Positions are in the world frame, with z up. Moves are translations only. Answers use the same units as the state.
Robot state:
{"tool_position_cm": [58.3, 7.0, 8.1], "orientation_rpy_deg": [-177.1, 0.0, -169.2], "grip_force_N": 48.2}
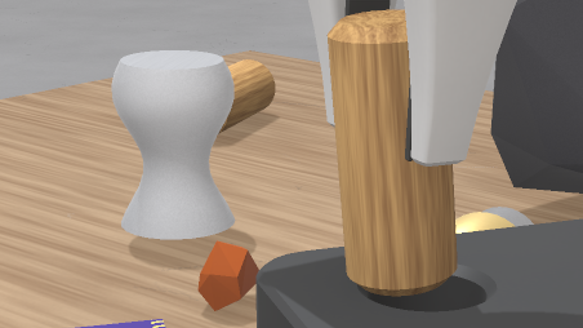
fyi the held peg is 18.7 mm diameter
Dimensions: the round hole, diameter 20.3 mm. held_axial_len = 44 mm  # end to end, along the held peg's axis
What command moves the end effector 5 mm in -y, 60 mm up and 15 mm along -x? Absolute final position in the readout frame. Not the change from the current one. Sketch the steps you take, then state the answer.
Now at [58.3, 7.0, 8.1]
Move by [-1.5, -0.5, 6.0]
x: 58.3 - 1.5 = 56.8
y: 7.0 - 0.5 = 6.5
z: 8.1 + 6.0 = 14.1
Answer: [56.8, 6.5, 14.1]

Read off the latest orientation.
[-177.1, 0.0, -169.2]

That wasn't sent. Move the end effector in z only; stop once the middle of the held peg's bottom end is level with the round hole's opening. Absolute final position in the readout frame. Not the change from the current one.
[58.3, 7.0, 8.0]
